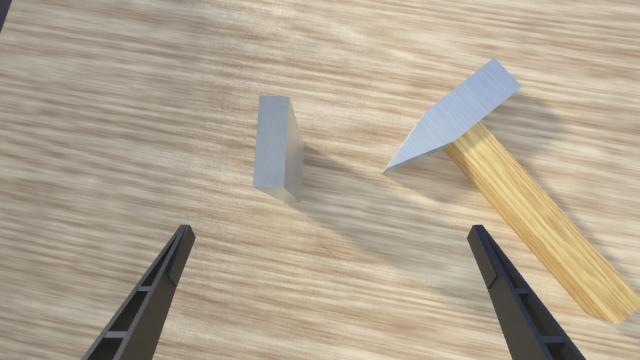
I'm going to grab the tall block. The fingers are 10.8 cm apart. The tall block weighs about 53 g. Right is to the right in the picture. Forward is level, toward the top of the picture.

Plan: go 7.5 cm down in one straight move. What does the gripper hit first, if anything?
Nothing
